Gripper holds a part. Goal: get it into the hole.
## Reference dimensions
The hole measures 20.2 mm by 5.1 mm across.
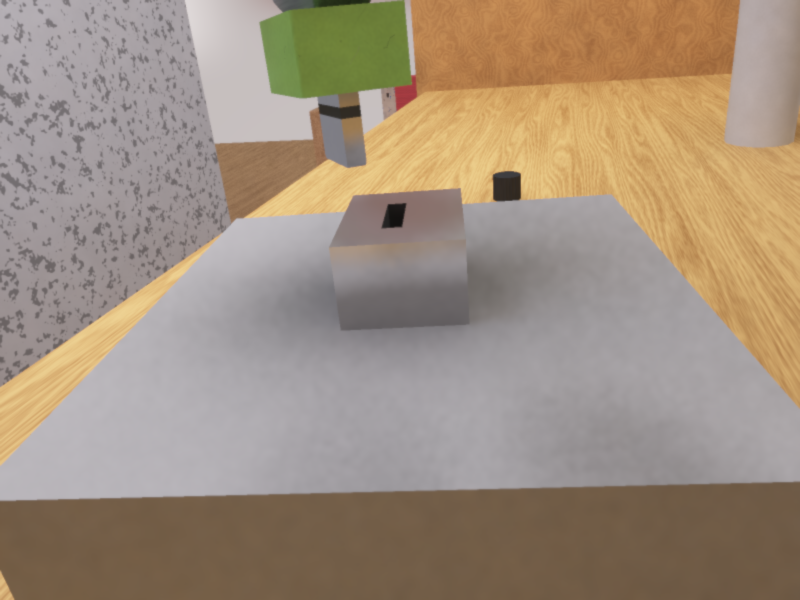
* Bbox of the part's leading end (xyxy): [326, 155, 366, 168]
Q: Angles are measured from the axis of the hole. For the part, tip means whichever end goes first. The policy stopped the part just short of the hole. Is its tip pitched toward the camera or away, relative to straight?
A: Its tip is pitched toward the camera.
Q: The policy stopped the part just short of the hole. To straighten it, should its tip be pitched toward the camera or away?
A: Its tip should be pitched away from the camera.
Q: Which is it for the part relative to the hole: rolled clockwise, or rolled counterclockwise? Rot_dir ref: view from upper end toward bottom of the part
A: Counterclockwise
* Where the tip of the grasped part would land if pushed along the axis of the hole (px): (351, 214)
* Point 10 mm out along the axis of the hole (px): (390, 176)
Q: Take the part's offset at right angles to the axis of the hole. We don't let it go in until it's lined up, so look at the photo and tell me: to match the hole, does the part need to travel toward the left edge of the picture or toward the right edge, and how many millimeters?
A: Toward the right edge, 10.8 mm
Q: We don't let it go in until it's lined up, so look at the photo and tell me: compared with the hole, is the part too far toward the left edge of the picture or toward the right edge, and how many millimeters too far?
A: Toward the left edge, 10.8 mm
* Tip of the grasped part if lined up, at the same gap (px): (389, 161)
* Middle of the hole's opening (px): (394, 215)
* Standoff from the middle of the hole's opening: 13.7 mm
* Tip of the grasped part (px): (345, 161)
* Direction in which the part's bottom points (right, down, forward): [0.10, 0.92, 0.38]
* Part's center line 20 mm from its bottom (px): (334, 77)
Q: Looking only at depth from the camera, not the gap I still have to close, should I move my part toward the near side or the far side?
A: Toward the near side.
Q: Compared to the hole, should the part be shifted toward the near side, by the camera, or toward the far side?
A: Toward the near side, 4.8 mm.
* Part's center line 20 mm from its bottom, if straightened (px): (335, 77)
